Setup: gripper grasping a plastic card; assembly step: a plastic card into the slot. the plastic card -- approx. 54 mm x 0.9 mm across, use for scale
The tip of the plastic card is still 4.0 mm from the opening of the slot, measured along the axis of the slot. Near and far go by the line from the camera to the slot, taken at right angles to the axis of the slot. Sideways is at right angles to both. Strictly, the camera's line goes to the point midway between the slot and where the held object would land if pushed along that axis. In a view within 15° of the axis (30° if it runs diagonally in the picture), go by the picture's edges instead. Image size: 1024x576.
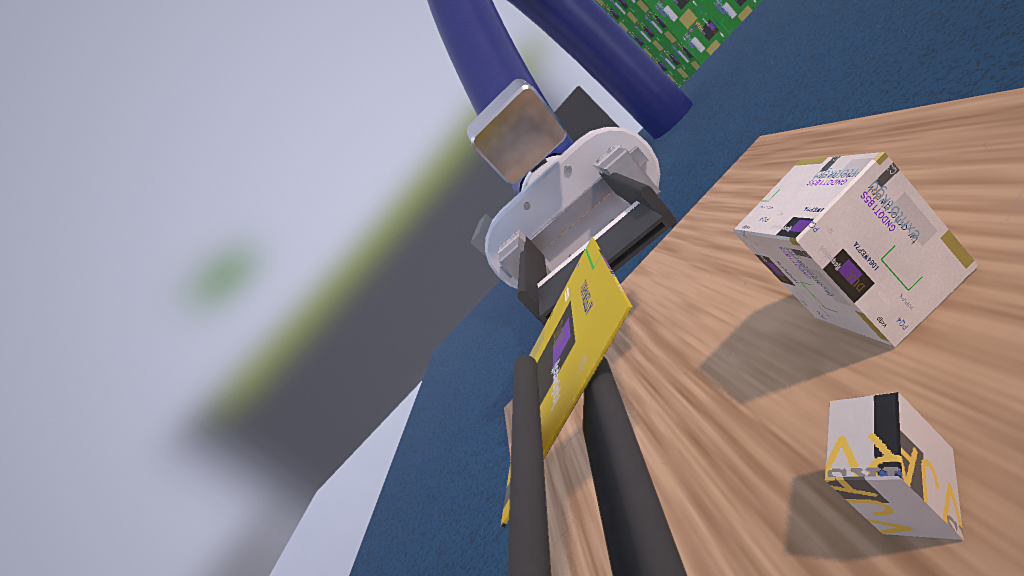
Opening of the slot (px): (602, 273)
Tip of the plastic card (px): (558, 302)
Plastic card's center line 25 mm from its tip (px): (558, 323)
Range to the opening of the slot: 17.6 cm
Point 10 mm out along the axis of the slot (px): (607, 281)
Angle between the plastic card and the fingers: 6 degrees
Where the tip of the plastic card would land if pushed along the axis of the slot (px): (557, 298)
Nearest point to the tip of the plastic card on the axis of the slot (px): (604, 276)

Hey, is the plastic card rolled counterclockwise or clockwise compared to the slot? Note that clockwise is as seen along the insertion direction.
Counterclockwise

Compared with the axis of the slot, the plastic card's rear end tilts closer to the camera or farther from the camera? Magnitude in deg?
5 degrees closer

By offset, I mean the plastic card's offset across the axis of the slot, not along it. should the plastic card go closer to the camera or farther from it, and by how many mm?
closer to the camera, 3.9 mm

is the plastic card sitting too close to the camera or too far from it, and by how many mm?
too far from the camera, 3.9 mm

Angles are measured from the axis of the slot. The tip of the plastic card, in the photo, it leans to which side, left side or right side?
right

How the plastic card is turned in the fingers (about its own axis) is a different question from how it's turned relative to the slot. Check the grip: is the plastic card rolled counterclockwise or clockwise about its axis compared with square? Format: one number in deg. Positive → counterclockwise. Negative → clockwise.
-26
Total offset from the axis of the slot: 19.4 mm
